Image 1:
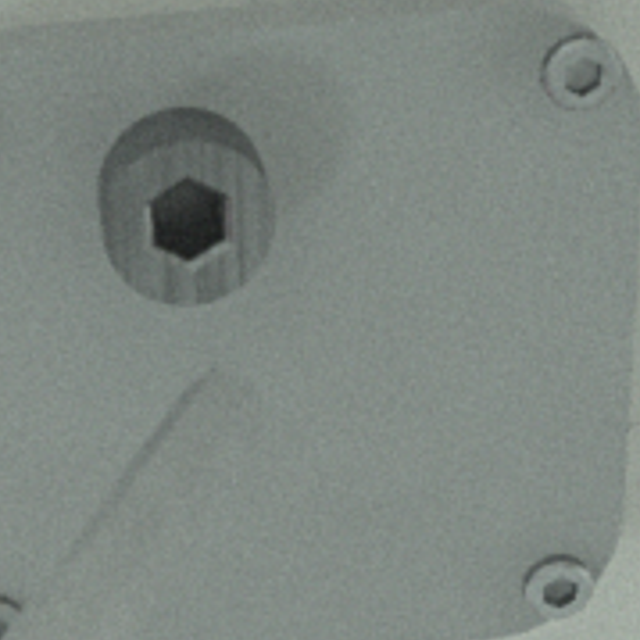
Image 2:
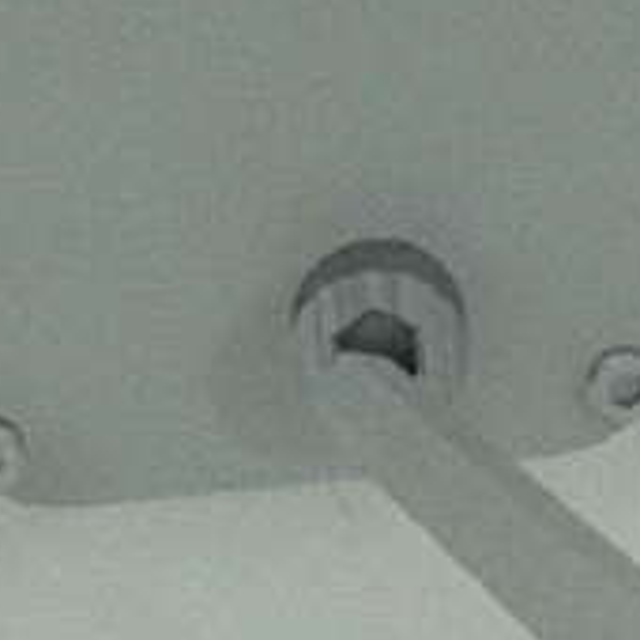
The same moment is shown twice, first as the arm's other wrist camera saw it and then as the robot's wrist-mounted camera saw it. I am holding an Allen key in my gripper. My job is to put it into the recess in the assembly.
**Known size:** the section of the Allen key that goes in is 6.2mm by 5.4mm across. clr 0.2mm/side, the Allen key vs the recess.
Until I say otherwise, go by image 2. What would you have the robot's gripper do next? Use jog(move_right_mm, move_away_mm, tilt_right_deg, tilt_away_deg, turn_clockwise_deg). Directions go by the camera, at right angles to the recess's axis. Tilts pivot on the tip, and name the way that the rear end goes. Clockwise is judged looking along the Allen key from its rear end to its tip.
jog(1.6, 5.2, -21, 2, 8)
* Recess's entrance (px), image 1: (188, 225)
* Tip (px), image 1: (225, 405)
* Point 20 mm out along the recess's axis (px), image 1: (209, 326)
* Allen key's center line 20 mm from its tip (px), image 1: (137, 534)
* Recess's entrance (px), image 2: (378, 359)
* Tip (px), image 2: (353, 393)
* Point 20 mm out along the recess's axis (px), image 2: (375, 461)
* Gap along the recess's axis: 21.6 mm
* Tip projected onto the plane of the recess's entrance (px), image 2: (358, 289)
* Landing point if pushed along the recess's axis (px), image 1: (201, 289)
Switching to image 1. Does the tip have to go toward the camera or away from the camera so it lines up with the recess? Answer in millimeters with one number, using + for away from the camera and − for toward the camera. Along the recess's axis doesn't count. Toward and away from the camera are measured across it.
-5.5
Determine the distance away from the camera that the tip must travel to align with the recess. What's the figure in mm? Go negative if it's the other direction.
-5.5
